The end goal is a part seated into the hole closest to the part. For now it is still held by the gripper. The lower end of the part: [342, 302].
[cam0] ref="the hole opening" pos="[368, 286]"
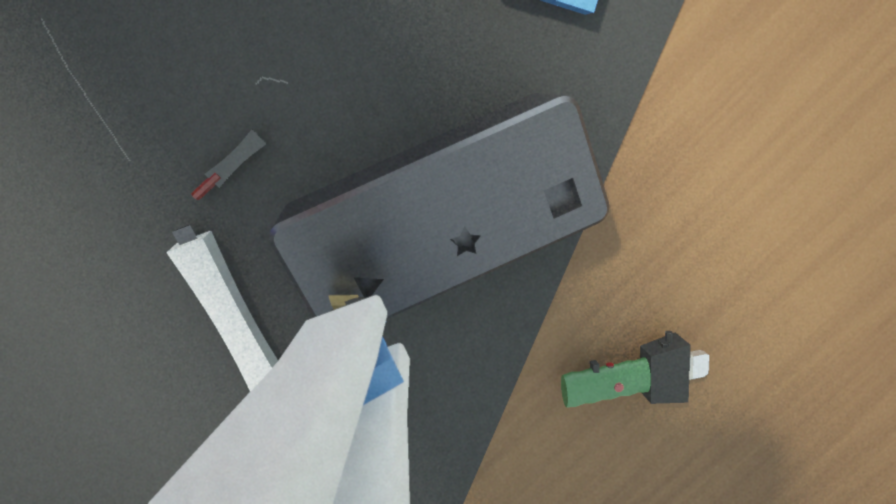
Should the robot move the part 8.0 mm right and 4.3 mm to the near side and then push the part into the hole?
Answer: No. Swing the part's rear end 10° left and 3° to the far side, pivoting on its tip. Then make that move, and slide it straight in.
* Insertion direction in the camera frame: [-0.15, -0.32, 0.94]
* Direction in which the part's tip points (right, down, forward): [-0.32, -0.28, 0.91]
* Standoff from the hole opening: 3.6 mm
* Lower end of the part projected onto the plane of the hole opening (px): [343, 298]
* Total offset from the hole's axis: 9.1 mm
